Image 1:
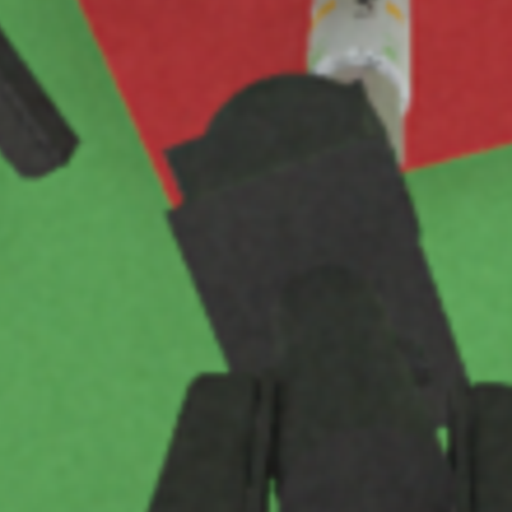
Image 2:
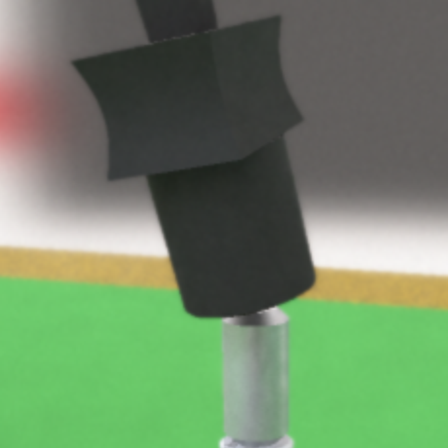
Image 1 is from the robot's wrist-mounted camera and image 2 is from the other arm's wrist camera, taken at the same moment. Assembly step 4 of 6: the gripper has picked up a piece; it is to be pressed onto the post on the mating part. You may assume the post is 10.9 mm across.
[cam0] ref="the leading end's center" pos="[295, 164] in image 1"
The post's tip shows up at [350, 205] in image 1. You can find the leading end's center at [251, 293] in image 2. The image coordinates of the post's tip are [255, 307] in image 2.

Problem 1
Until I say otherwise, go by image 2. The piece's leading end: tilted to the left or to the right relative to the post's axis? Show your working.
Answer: Leading end at [251, 293]
30 mm back along its center line: [198, 92]
If it were straight, that would be at [248, 86]
The difference has a component of 49.8 px to the left
At about 7.2 px/mm, that's 49.8 / 7.2 = 6.9 mm
Its tail end leans asin(6.9 / 30) = 13° that way, so its leading end points to the right
=> Right
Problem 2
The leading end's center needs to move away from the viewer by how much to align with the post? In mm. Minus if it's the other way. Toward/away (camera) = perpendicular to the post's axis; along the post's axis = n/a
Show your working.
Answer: Image 2: leading end at [251, 293], post at [255, 307]
Image 1: leading end at [295, 164], post at [350, 205]
Let g be the gap along the axis, d the offset away from image 2's camera, and s the offset to the right in image 2
s ≈ -0.6 mm
In image 2 it looks 2.0 mm out along the axis: 0.97 g + 0.22 d = 2.0
In image 1 it looks -6.0 mm across the axis (right is positive): 0.67 d - 0.75 s = -6.0
Solving: g = 4.2 mm, d = -9.6 mm
=> +9.6
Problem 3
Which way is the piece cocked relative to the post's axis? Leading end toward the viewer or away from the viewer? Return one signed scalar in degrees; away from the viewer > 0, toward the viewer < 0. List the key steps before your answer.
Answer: If it were straight, the piece would be seen about 78° from end-on
It's seen about 74° from end-on
Its tail end leans 78 - 74 = 4° toward the viewer, so its leading end points away from the viewer
=> +4
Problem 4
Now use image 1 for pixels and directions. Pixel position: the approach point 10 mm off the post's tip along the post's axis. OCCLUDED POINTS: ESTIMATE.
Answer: [347, 259]
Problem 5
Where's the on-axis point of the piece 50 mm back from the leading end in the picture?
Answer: [341, 382]
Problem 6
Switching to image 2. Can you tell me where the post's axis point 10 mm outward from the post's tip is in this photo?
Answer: [254, 246]
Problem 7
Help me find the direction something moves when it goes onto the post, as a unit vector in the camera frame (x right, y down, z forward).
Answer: [-0.03, 0.96, 0.29]
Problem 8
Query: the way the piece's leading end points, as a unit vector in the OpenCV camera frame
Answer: [0.19, 0.90, 0.38]
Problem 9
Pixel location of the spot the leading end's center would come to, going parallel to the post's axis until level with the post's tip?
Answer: [251, 321]
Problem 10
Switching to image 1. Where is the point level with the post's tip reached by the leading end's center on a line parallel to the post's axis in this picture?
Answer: [297, 142]
